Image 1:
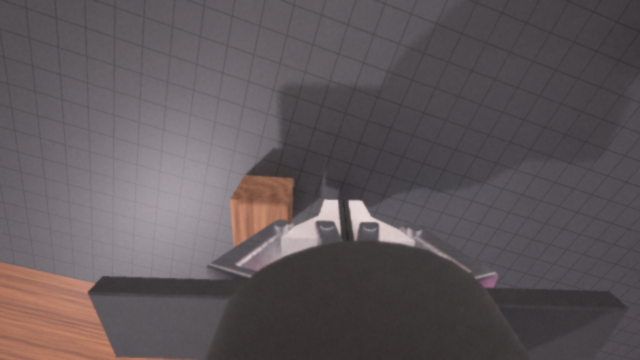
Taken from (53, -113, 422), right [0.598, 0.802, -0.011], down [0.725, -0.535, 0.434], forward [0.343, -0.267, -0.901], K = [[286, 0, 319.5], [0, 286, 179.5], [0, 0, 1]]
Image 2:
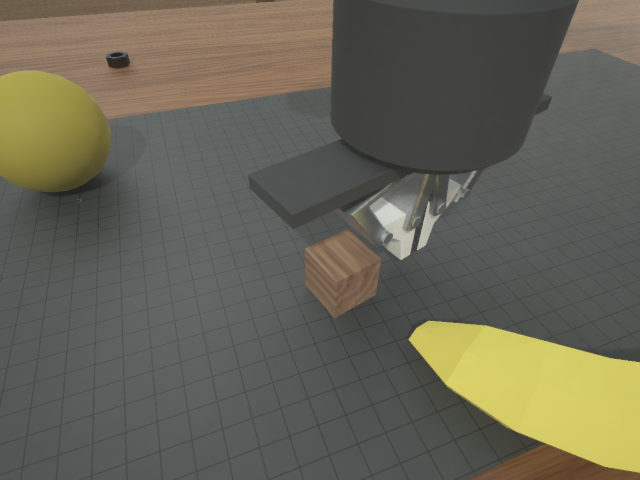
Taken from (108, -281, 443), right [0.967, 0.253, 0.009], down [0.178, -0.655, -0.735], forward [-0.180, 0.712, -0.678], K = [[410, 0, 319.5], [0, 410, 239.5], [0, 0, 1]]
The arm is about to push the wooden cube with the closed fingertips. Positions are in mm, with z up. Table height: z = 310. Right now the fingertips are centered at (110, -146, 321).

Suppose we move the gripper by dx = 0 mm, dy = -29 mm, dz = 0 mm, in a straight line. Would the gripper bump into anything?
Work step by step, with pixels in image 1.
Path of the gripper's tip: (342, 216) to (288, 248)
Height above the table: 11 mm to 11 mm
After 6 mm, a finger hits the wooden cube at (287, 220).
Answer: Yes
